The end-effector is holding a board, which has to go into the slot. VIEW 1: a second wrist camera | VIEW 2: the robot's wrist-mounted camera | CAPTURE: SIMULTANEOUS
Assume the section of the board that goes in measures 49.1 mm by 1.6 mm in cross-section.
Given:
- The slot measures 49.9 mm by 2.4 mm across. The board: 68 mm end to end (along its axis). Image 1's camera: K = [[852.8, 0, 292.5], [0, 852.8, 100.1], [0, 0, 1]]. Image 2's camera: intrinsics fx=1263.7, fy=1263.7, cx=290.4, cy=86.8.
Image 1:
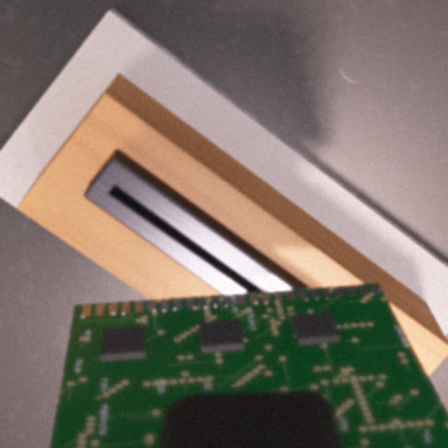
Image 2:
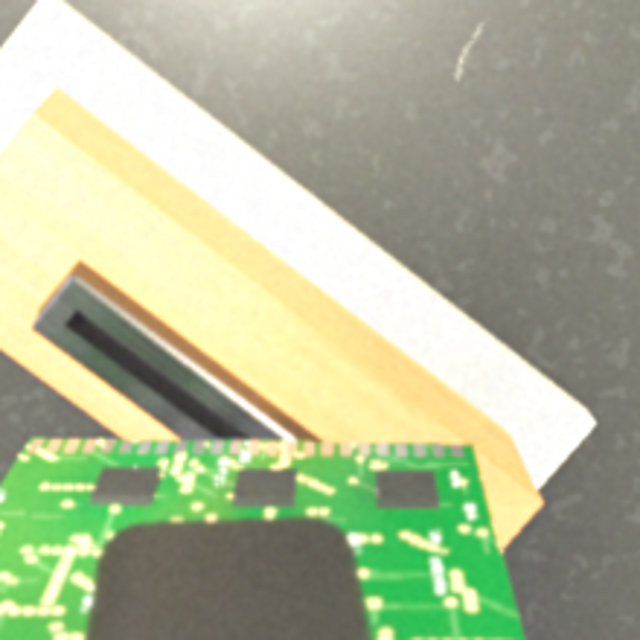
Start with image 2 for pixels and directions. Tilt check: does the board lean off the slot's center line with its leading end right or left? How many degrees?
Right, 4.0°
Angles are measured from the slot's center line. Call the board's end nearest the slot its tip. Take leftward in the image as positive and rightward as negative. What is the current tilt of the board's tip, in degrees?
-4.0°
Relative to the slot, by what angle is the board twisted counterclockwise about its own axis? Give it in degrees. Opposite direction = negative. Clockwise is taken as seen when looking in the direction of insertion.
39.2
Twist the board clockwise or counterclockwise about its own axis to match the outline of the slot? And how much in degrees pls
Clockwise, 39.2°
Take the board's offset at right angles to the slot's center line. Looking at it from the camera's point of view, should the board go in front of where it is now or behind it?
behind
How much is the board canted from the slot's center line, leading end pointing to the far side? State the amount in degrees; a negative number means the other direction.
3.1
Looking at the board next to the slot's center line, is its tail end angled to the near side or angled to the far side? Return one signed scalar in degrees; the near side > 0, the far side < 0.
3.1
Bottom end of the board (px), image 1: (230, 297)
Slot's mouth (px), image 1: (234, 274)
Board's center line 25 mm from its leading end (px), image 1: (246, 388)
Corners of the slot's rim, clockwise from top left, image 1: (116, 181), (352, 350), (343, 360), (107, 193)
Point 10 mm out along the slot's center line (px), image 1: (235, 301)
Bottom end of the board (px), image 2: (250, 447)
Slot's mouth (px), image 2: (244, 446)
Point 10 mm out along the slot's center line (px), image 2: (243, 487)
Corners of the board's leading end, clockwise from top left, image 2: (35, 437), (468, 442), (468, 456), (35, 451)
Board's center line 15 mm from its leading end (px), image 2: (239, 506)
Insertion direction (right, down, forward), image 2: [-0.03, -0.16, 0.99]
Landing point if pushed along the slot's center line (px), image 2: (250, 429)
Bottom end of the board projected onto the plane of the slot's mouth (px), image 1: (229, 285)
